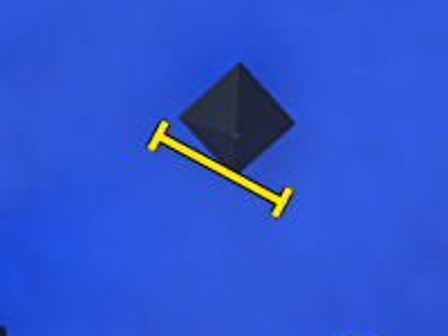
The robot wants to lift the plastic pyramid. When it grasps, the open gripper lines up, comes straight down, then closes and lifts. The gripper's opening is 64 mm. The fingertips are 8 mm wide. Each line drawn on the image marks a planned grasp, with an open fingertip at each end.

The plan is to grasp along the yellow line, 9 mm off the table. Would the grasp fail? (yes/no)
yes
